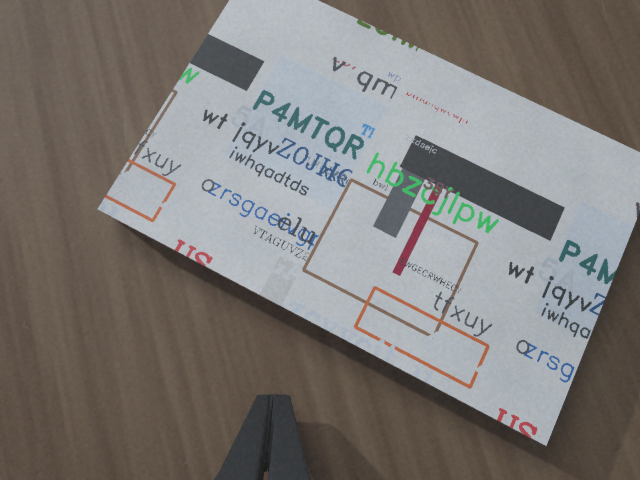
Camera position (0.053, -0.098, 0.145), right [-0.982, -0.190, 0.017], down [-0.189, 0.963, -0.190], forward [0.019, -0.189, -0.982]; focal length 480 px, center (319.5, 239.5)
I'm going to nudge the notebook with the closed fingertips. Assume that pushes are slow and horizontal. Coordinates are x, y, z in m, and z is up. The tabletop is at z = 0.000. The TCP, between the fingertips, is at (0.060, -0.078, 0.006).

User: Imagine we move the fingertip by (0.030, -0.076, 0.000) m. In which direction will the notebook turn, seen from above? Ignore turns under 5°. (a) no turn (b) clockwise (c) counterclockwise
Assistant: b

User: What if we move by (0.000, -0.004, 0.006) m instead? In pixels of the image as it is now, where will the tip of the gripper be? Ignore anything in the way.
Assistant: (275, 388)

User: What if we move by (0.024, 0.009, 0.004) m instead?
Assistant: (177, 417)
